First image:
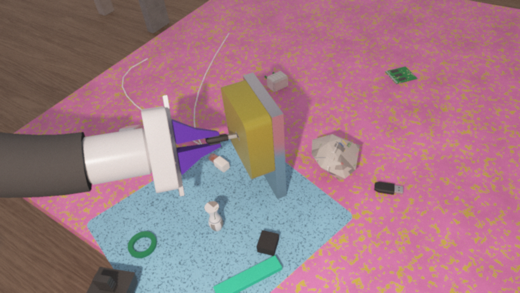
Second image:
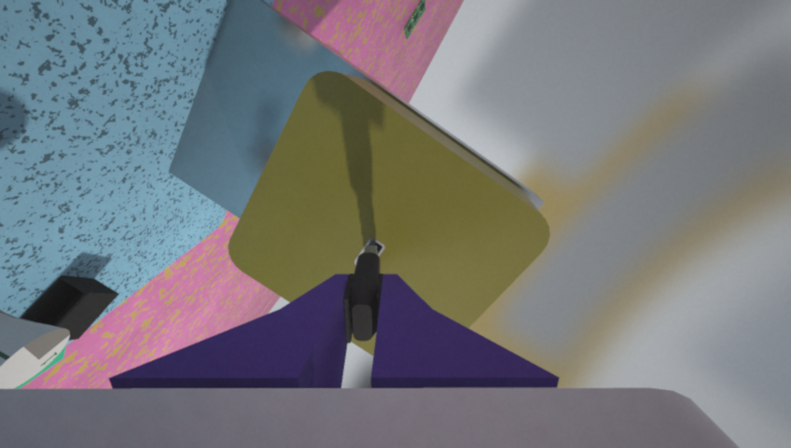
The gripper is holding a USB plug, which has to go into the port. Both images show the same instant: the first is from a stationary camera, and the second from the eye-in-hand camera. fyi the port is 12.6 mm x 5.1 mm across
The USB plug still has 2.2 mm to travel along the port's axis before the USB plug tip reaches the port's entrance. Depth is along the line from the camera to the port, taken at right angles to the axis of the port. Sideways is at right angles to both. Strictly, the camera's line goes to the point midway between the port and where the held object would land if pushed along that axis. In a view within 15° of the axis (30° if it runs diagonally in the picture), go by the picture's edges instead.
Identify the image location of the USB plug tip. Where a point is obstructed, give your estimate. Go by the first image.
(235, 135)

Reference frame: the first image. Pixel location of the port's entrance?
(237, 135)

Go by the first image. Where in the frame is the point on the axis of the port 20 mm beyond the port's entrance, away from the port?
(223, 140)

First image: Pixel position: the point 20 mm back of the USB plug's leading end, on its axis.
(221, 138)

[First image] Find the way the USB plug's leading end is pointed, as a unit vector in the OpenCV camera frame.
[0.95, -0.17, 0.26]

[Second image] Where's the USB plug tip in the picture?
(371, 259)

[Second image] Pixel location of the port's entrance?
(369, 254)

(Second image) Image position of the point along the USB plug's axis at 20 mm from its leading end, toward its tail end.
(367, 286)

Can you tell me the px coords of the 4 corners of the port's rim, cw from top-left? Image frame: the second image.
(372, 239), (383, 246), (366, 269), (356, 262)

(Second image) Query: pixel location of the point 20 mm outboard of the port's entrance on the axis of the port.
(355, 279)

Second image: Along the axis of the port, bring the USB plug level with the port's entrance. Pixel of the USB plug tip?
(372, 257)

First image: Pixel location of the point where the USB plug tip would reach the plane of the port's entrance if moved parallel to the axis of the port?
(237, 134)

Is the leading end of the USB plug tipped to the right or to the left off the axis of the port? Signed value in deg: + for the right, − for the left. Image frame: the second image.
-8.4

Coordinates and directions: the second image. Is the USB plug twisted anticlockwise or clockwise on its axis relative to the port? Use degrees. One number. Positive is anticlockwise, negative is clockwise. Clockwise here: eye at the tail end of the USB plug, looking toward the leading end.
33.2

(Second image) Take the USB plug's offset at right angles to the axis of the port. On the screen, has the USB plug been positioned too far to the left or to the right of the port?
It has been positioned too far to the right.

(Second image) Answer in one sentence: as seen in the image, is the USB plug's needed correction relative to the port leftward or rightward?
Its needed correction is leftward.
